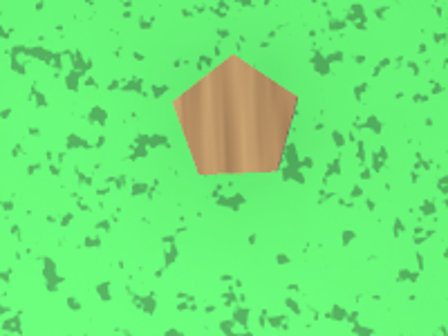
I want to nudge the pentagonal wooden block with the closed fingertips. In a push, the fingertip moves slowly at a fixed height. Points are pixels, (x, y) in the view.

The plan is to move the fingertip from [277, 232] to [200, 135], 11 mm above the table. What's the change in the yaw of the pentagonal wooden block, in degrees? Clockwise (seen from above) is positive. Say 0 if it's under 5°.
36
